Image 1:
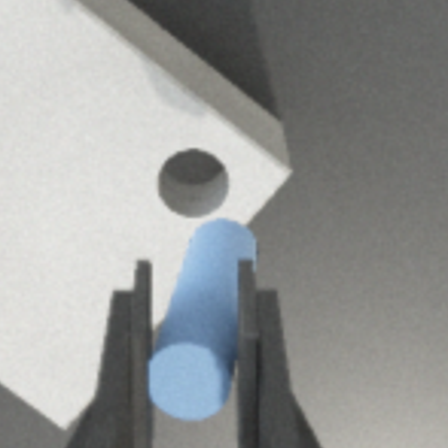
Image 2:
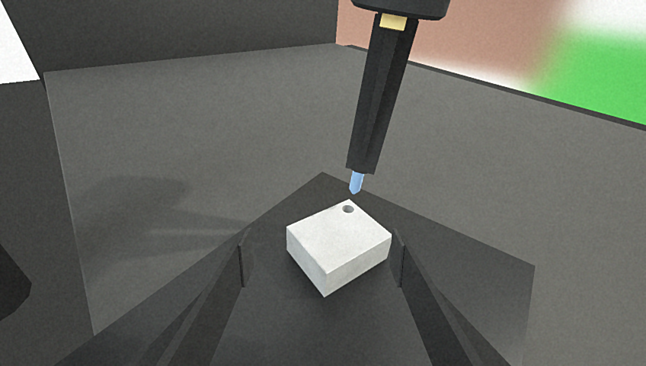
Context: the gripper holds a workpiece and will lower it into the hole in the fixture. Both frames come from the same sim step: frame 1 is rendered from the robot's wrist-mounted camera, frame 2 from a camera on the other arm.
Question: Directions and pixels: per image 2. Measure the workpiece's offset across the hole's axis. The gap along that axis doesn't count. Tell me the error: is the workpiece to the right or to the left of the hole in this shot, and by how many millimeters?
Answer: To the right, 2.9 millimeters
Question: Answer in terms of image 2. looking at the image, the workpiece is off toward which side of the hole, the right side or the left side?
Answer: the right side
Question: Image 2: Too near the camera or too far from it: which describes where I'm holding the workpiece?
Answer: Too far from it.
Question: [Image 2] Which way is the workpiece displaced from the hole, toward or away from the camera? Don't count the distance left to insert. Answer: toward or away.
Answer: away
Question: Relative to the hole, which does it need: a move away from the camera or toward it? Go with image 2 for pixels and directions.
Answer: toward
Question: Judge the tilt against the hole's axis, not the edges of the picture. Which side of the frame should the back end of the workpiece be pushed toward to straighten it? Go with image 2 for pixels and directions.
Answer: Left
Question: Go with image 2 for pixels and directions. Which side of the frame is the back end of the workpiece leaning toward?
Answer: Right
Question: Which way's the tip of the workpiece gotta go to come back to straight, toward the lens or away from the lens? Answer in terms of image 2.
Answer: Toward
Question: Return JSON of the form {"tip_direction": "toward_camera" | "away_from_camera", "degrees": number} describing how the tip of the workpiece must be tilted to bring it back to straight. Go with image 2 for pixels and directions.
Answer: {"tip_direction": "toward_camera", "degrees": 8}
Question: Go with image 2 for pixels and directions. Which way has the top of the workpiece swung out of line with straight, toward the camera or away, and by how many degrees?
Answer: Toward the camera, 8°
